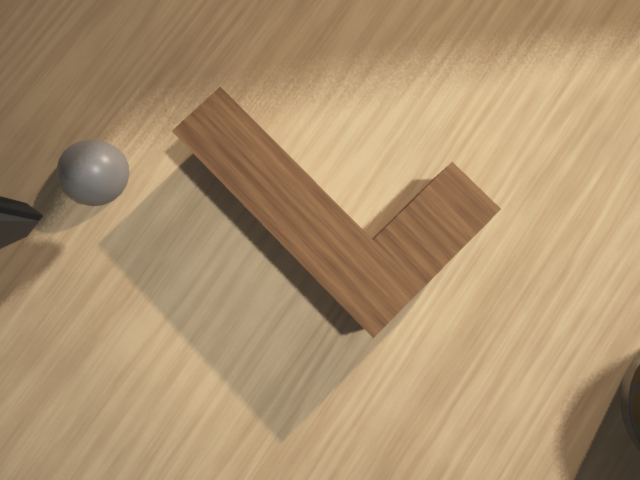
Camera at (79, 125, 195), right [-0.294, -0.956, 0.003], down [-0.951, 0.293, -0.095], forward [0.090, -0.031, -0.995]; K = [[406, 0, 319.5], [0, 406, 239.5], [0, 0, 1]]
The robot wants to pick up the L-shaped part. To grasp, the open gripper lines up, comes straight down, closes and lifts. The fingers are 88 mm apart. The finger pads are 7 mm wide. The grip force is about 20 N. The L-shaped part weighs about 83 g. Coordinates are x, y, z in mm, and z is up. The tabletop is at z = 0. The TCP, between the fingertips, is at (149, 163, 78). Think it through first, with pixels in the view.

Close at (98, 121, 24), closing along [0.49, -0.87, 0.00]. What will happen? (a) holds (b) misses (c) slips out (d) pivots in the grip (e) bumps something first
Open fingertips: (240, 308) and (383, 158)
Their height above the table: 24 mm
Way in: clear.
The fingers overlap it by 5 mm from their tips.
Width at the pads: 27 mm
Once gripped, the pads press on it head-on.
Weight: about 83 g
Center of mass: (333, 218), 12 mm horizontally from the middle of where it's gripped
The pads can hold that.
Answer: a
